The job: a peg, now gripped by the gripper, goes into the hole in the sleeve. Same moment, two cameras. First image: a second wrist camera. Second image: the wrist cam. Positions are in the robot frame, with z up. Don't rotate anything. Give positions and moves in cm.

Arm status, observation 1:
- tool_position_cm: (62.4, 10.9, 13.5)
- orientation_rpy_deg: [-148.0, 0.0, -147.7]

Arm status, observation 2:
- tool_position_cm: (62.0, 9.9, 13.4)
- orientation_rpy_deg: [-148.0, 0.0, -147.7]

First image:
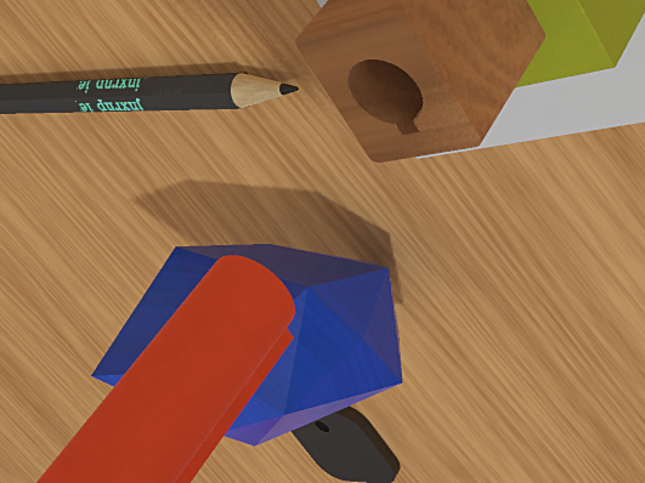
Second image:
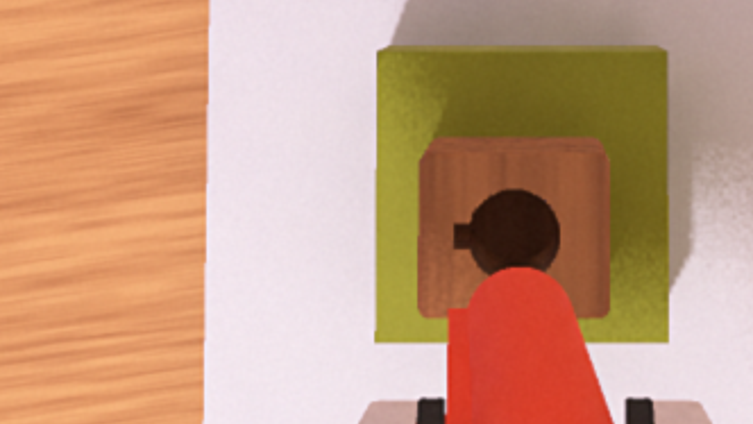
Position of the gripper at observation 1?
(62.4, 10.9, 13.5)

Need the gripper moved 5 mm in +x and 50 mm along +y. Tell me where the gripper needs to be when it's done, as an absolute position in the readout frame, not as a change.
(62.5, 14.9, 13.4)

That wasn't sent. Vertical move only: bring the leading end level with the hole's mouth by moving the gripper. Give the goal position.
(62.0, 9.9, 9.9)
